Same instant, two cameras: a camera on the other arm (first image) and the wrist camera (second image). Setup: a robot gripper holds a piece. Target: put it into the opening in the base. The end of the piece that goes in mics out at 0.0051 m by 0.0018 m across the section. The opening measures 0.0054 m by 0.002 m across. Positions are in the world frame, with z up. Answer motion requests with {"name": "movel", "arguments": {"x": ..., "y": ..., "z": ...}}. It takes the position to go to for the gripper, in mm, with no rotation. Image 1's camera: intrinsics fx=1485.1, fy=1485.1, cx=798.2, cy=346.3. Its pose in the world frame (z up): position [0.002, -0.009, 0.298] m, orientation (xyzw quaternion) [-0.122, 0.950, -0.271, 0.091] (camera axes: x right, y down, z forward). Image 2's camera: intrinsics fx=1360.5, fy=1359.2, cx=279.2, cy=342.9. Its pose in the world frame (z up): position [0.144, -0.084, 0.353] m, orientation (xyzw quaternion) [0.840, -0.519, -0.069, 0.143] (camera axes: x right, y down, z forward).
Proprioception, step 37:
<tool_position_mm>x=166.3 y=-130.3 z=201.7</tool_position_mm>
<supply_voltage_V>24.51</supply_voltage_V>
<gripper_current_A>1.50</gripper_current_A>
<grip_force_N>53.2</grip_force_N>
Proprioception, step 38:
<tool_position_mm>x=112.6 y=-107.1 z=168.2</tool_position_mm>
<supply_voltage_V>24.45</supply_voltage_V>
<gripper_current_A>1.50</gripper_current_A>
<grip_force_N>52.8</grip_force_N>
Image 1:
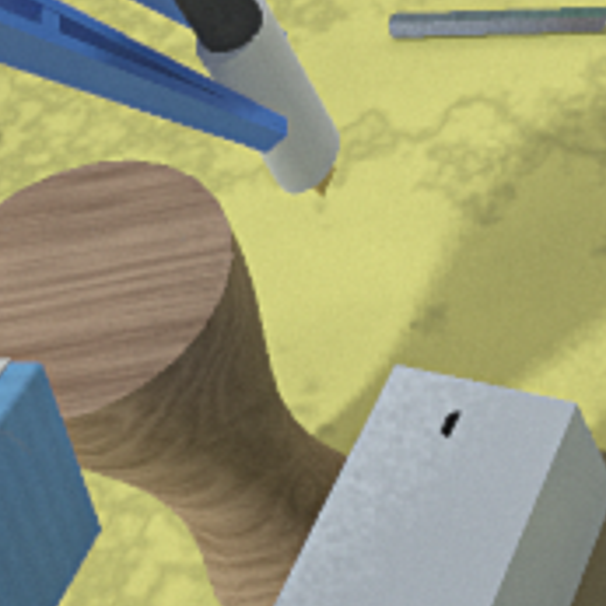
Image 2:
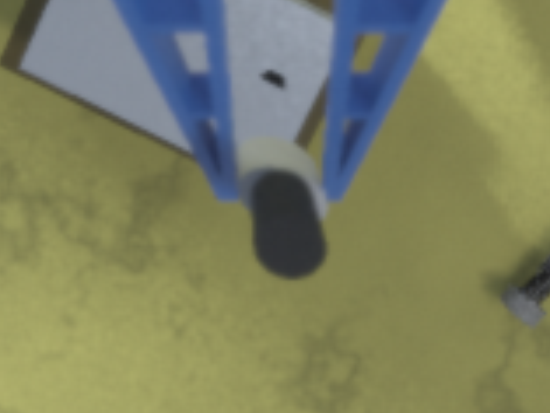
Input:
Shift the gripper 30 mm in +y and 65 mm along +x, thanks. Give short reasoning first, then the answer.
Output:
Now at x=112.6 y=-107.1 z=168.2
Move by x=65.0 y=30.0 z=0.0
x: 112.6 + 65.0 = 177.6
y: -107.1 + 30.0 = -77.1
z: 168.2 + 0.0 = 168.2
Answer: {"name": "movel", "arguments": {"x": 177.6, "y": -77.1, "z": 168.2}}
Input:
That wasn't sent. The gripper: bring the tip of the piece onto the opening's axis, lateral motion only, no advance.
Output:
{"name": "movel", "arguments": {"x": 116.4, "y": -107.2, "z": 168.2}}
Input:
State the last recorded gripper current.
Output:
1.50 A
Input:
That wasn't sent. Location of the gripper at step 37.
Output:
x=166.3 y=-130.3 z=201.7
